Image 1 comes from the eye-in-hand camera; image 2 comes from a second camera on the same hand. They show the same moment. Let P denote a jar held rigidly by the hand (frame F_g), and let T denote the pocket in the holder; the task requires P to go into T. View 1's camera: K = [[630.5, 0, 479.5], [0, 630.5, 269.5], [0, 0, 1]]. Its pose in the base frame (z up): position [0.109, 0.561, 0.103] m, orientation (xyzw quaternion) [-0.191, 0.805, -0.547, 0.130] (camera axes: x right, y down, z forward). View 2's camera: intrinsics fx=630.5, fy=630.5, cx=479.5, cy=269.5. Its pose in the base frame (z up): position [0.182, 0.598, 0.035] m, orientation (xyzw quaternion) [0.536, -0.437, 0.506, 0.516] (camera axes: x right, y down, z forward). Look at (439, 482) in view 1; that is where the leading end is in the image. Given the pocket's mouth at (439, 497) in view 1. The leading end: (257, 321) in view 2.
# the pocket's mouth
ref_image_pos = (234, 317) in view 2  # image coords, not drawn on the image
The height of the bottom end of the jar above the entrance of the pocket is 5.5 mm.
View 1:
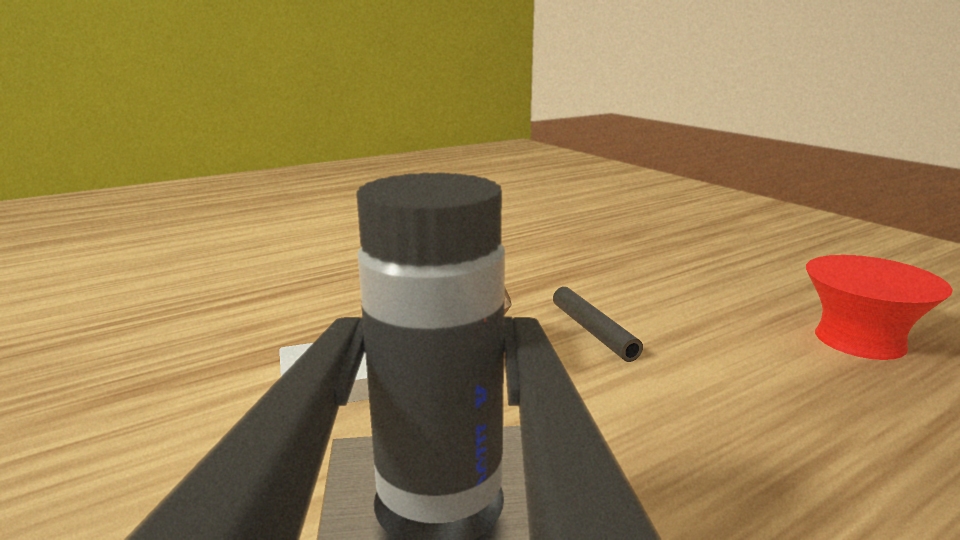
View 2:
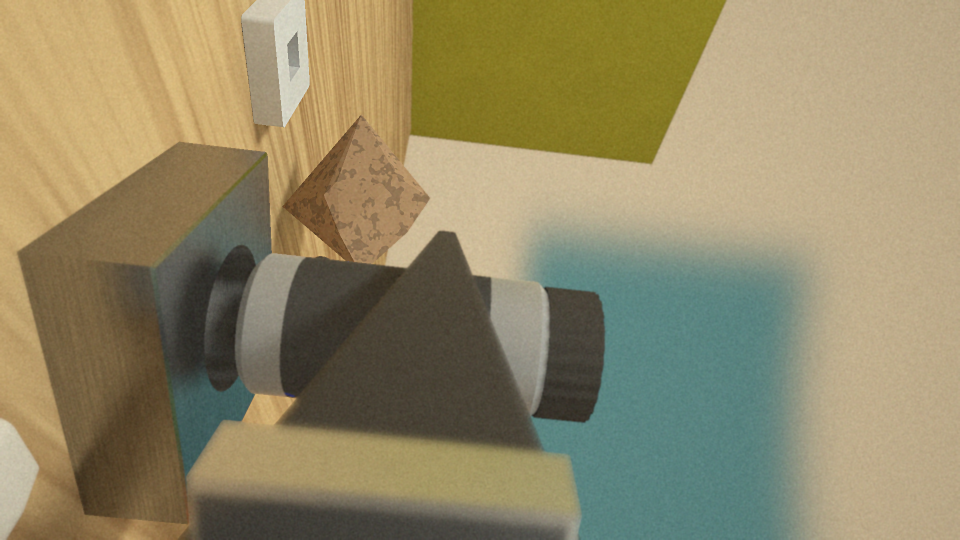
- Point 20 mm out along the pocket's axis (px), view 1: (437, 434)
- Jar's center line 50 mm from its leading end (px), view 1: (433, 308)
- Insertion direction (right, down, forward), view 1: [0.00, 0.93, 0.37]
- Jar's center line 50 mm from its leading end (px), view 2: (470, 344)
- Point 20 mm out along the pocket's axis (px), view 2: (320, 326)
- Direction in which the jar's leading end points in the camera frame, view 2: [-0.99, -0.11, -0.04]
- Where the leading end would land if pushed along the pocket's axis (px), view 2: (233, 319)
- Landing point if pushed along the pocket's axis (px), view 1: (440, 499)

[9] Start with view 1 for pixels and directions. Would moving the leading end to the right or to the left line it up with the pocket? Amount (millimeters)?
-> Left, 0.2 mm

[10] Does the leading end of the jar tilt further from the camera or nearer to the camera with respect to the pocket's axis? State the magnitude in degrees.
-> 0°
